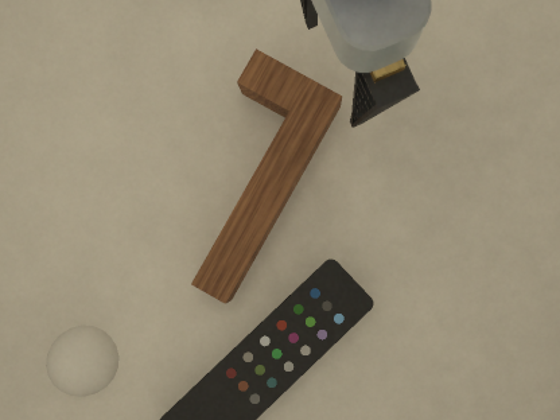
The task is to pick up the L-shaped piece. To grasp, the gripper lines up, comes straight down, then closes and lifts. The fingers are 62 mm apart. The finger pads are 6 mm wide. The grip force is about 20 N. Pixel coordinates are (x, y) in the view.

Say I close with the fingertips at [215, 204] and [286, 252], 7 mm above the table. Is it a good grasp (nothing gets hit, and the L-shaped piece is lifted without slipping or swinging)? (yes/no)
yes
